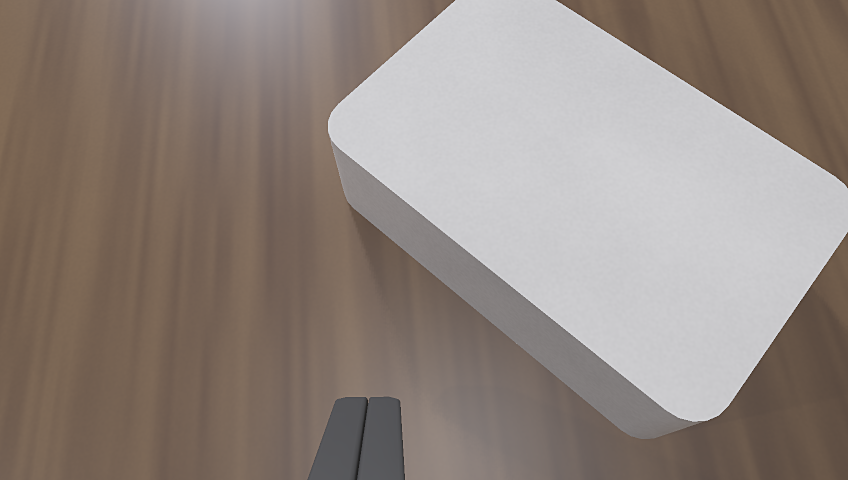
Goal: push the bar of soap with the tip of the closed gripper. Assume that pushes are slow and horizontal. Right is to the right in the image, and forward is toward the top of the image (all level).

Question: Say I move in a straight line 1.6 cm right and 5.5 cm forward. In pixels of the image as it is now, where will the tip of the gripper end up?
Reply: (455, 127)

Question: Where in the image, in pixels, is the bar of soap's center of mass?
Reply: (569, 193)

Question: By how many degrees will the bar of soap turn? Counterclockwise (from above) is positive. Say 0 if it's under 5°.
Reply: -29

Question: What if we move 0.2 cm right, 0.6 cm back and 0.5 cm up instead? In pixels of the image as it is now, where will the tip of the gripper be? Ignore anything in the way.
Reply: (378, 437)

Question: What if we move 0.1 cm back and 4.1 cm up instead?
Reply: (335, 360)

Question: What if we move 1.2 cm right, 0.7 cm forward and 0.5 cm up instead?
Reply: (439, 360)

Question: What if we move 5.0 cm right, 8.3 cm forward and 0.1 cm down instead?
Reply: (609, 23)
